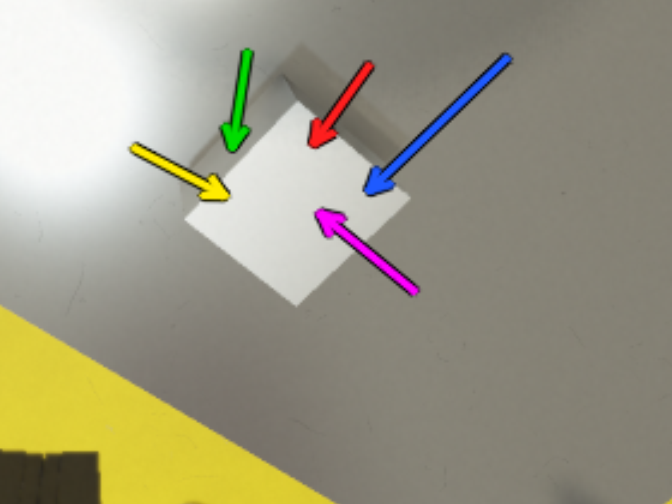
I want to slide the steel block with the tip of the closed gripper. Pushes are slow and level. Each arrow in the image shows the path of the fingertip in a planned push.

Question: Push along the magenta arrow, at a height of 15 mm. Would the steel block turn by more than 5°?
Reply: No.
